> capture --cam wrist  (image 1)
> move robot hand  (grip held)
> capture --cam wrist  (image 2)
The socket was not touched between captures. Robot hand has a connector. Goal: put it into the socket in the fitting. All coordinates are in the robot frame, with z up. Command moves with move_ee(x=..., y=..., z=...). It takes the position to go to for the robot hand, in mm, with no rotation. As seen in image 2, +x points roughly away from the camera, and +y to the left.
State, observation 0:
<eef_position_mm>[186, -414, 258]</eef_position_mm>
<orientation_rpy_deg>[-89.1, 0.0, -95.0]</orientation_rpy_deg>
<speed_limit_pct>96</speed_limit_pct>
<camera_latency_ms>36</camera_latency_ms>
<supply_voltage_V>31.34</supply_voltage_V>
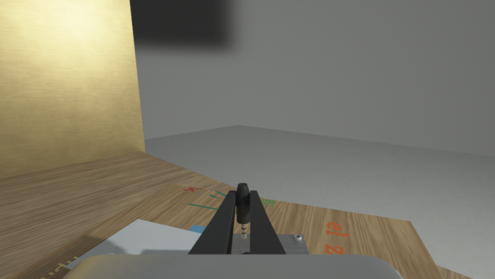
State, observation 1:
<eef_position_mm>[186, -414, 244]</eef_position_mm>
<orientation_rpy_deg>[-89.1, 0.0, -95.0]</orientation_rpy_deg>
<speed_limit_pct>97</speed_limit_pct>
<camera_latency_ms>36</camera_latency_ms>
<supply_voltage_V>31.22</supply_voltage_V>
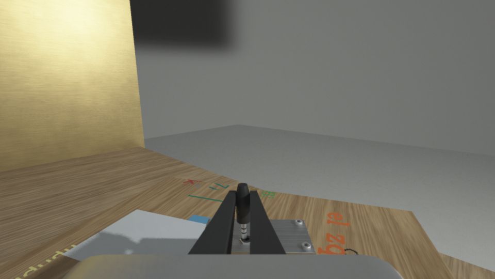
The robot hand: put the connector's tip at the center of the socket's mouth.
move_ee(x=185, y=-416, z=244)

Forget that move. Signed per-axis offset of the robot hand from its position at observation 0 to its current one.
[0, 0, -14]

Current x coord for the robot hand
186
